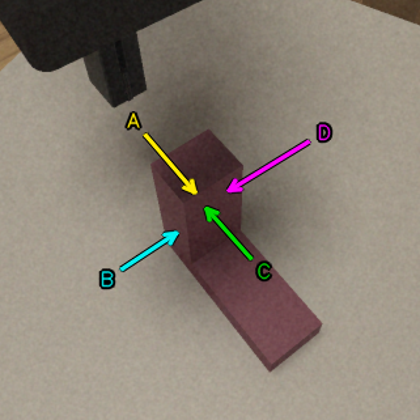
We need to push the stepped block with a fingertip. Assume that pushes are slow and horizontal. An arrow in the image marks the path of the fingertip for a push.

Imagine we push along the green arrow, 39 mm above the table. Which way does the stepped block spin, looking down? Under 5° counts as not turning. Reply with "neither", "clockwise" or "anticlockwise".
neither
